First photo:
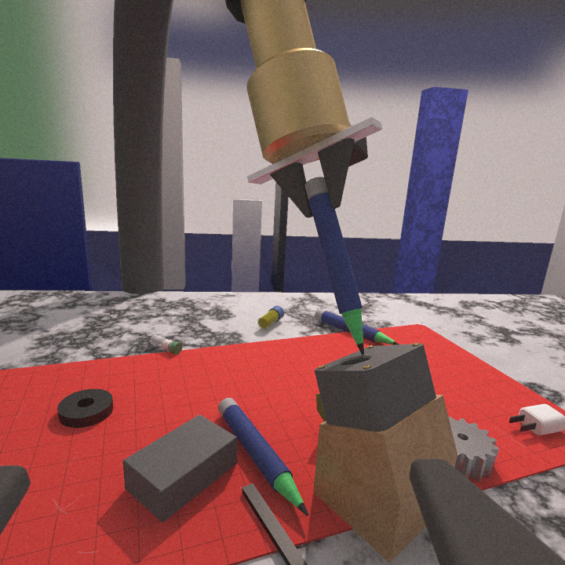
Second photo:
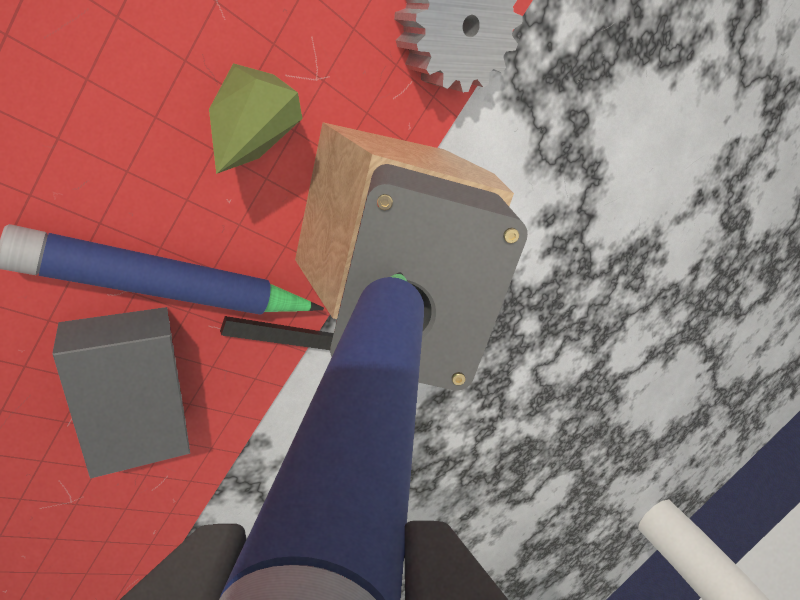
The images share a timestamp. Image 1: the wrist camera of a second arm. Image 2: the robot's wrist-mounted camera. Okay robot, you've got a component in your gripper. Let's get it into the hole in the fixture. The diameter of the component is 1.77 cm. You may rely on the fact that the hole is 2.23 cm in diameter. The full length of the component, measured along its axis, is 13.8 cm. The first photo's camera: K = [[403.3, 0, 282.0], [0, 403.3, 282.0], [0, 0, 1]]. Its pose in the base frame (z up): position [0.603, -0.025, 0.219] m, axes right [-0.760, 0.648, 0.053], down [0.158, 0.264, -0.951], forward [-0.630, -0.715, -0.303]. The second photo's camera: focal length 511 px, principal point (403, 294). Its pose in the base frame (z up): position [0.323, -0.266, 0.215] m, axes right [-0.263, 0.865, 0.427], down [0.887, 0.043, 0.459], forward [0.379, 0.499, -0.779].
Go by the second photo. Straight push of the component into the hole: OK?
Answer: Not yet. Swing the component's tail end 5 degrees to the right and 5 degrees away from the viewer, pivoting on its leading end. Shift the component 1.42 cm away from the viewer. Then slide it straight in.
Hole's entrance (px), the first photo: (354, 360)
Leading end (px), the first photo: (363, 354)
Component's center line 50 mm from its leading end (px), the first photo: (344, 288)
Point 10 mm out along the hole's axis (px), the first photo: (351, 346)
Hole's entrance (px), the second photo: (399, 313)
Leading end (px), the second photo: (400, 274)
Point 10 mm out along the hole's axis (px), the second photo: (399, 327)
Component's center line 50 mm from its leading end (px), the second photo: (384, 333)
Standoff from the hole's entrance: 0.03 cm
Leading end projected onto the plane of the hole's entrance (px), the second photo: (400, 274)
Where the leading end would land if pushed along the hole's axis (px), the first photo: (363, 355)
